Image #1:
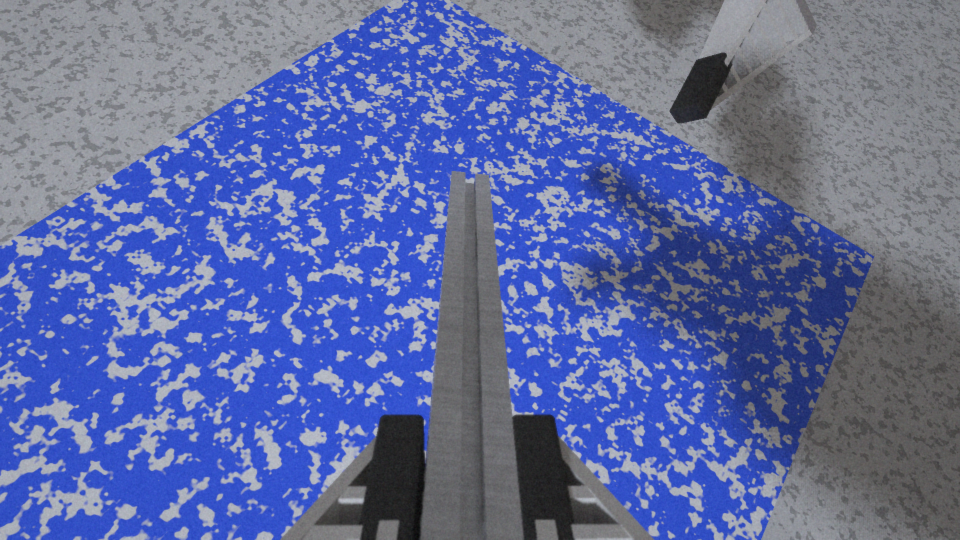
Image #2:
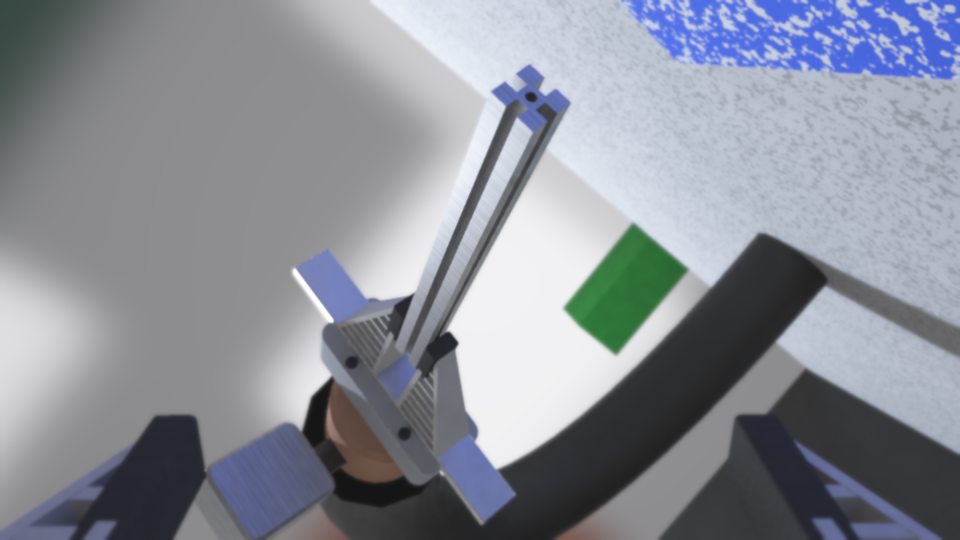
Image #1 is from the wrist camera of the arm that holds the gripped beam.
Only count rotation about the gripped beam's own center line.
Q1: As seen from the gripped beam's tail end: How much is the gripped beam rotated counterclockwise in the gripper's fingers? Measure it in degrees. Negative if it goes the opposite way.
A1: -6.4
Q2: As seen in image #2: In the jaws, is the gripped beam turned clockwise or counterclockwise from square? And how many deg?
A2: Counterclockwise, 6.4°
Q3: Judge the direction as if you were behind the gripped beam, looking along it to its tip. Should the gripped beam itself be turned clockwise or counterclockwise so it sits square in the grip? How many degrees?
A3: Counterclockwise, 6.4°
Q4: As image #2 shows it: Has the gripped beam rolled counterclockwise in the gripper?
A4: Yes
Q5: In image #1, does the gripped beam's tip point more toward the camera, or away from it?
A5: Away
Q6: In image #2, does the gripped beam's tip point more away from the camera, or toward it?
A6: Toward
